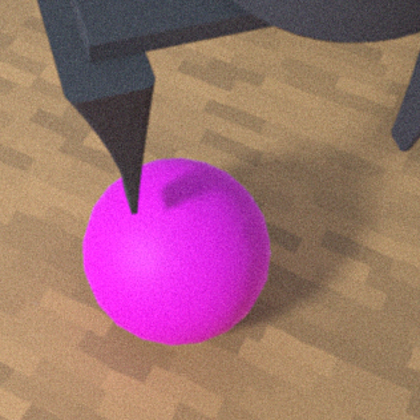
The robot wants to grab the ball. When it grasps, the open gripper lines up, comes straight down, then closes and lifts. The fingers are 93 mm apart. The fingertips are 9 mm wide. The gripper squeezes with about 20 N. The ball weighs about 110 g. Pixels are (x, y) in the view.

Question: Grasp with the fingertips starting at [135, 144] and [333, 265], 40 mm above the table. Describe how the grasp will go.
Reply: A finger catches its edge, and pushes it aside.
